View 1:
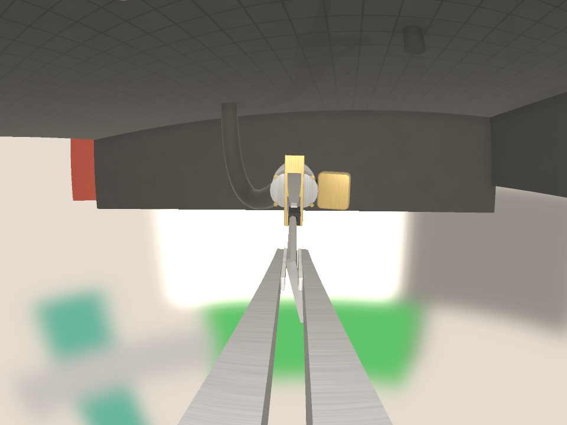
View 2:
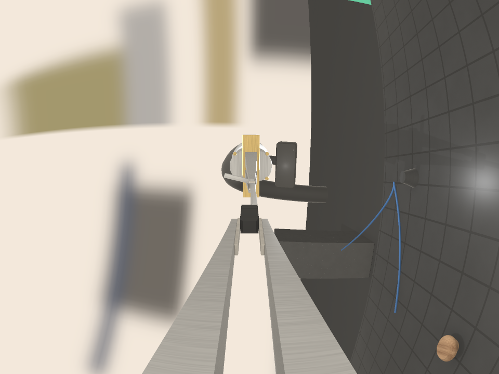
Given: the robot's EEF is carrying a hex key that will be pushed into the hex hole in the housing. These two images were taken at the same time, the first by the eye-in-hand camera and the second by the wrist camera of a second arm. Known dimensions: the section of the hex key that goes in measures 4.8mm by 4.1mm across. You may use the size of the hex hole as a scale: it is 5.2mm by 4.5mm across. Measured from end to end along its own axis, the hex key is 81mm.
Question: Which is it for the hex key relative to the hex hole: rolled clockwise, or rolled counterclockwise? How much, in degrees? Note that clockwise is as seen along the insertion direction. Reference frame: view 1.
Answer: Unclear from this view: somewhere between 9 degrees clockwise and 22 degrees counterclockwise. A closer look or another angle would help.
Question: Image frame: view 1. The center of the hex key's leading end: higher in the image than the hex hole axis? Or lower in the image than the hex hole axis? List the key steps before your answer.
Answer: Tip at (292, 218), hex hole at (294, 219)
Gap along the axis ≈ 11.8 mm
Pushed straight in, it lands at (293, 214)
Its miss has a component of 4.1 px toward the top of the picture
Scale that way ≈ 1.36 px/mm
Offset = 4.1 / 1.36 = 3.0 mm
Final answer: higher
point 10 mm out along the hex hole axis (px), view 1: (294, 222)
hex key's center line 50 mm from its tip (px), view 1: (292, 243)
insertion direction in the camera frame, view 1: [0.04, -0.22, 0.97]
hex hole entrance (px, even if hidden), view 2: (249, 211)
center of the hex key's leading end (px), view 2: (254, 207)
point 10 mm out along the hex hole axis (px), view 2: (249, 206)
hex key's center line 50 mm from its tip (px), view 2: (253, 188)
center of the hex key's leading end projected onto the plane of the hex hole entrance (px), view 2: (254, 213)
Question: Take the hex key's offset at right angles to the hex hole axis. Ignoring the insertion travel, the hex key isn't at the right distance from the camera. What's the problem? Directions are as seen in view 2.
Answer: It's too far from the camera.
